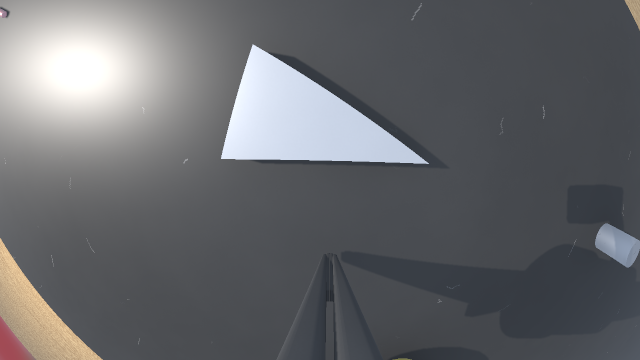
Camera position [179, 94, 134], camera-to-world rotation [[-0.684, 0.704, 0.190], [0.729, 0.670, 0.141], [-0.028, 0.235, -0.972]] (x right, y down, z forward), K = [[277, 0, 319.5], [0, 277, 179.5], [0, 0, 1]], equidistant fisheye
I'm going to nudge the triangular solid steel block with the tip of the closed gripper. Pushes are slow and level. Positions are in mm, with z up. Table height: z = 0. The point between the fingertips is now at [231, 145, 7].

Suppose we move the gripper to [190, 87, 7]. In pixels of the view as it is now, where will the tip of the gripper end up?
[300, 121]

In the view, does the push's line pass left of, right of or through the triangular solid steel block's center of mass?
Through it

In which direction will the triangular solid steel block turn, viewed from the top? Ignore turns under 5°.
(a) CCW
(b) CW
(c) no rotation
c
